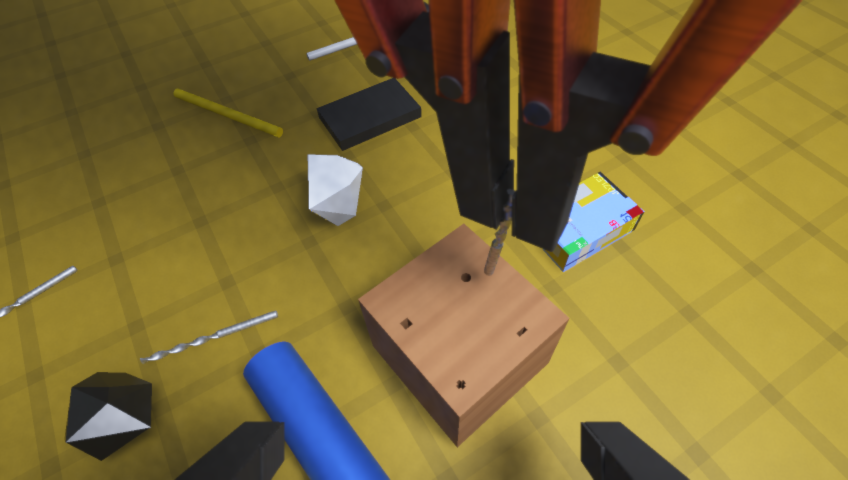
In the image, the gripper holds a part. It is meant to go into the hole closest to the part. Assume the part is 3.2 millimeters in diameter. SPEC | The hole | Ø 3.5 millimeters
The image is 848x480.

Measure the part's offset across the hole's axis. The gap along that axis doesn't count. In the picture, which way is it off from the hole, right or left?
right
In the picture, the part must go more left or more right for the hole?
More left
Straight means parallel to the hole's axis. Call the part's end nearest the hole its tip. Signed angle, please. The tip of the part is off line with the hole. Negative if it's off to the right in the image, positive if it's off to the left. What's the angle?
3°
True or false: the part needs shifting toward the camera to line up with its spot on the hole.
False
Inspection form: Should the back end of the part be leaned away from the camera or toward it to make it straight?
The back end should be leaned 12° away from the camera.
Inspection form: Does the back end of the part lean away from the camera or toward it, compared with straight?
The back end leans 12° toward the camera.
